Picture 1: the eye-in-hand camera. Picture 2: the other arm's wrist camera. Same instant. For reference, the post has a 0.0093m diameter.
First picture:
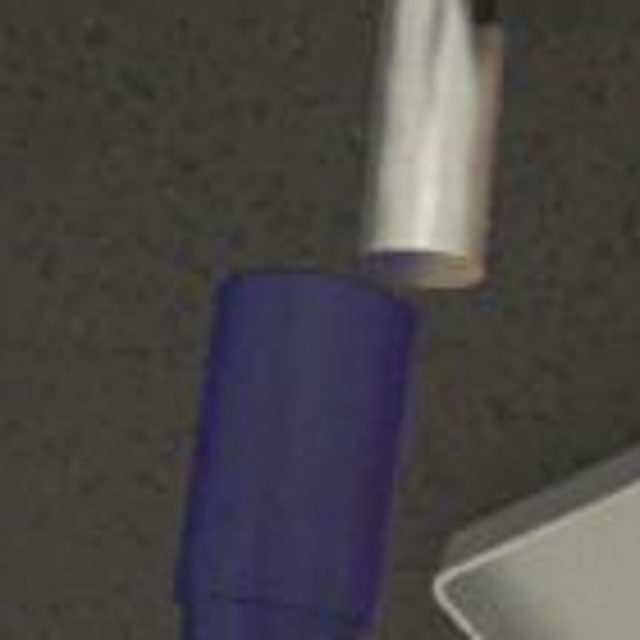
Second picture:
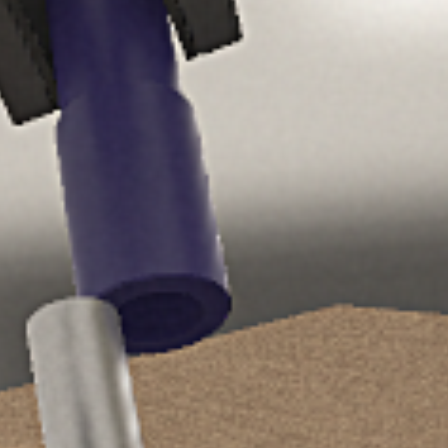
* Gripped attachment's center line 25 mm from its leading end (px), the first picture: [273, 622]
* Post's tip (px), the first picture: [420, 269]
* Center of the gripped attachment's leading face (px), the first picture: [318, 301]
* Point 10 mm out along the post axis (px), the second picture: [58, 242]

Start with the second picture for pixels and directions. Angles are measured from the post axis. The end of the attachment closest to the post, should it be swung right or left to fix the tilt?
It should be swung right.
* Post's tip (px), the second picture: [72, 323]
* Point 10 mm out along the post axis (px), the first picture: [406, 403]

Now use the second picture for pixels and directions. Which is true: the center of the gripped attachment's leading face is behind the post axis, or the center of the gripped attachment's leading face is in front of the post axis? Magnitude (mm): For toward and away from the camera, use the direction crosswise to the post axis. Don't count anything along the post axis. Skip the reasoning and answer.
Behind, 4 mm
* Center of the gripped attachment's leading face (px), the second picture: [156, 317]
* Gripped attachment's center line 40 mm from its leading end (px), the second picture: [108, 20]
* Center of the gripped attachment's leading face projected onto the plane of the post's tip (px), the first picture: [320, 282]
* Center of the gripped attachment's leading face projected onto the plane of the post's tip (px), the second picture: [159, 329]

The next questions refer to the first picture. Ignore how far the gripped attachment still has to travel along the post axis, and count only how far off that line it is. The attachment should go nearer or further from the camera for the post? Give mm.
Nearer, 6 mm.

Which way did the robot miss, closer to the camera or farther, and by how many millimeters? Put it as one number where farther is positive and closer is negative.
+6 mm

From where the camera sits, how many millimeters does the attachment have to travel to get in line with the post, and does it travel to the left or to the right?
7 mm, to the right

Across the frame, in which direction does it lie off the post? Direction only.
left
